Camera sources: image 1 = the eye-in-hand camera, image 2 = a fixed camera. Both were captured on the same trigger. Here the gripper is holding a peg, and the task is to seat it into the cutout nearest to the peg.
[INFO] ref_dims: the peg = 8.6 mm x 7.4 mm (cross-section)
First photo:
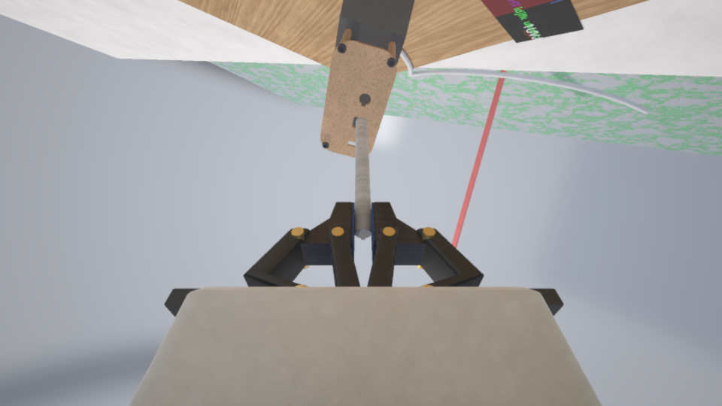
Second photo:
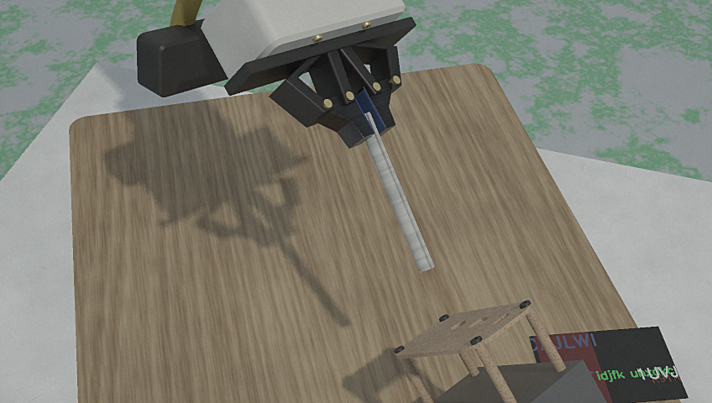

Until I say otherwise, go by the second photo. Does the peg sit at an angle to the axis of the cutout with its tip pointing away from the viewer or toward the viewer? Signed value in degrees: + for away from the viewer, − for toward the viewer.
-1
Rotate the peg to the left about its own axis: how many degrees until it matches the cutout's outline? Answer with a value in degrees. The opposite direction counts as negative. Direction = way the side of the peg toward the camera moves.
+13
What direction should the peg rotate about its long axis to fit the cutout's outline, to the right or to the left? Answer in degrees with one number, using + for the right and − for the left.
-13
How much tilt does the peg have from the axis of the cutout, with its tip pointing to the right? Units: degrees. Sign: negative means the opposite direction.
-6
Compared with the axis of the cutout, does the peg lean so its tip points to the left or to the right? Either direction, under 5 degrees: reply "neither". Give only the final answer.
Left
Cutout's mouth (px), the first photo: (364, 99)
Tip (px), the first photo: (361, 121)
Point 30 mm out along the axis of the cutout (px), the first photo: (361, 121)
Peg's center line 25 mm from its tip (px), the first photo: (362, 147)
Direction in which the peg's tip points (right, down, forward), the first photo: [-0.01, -0.76, 0.65]
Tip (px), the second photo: (426, 269)
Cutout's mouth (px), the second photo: (458, 325)
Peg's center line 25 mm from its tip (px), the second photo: (407, 223)
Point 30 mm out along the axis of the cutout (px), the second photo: (428, 272)
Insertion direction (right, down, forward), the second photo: [0.49, 0.87, 0.04]
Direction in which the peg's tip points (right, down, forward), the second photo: [0.39, 0.92, 0.03]
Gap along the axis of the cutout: 32 mm
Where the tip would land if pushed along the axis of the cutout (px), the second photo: (457, 324)
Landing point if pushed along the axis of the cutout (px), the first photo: (365, 98)
